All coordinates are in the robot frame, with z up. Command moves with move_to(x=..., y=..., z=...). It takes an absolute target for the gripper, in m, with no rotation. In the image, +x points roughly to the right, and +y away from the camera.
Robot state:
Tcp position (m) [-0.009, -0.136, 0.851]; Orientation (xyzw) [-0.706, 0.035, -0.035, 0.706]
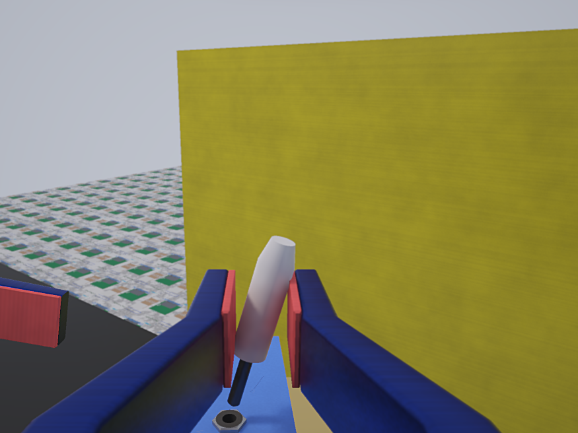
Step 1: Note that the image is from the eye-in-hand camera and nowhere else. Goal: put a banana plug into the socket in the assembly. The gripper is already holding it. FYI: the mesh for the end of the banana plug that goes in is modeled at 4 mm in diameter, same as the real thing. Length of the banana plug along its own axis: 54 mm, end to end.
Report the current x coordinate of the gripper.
-0.009
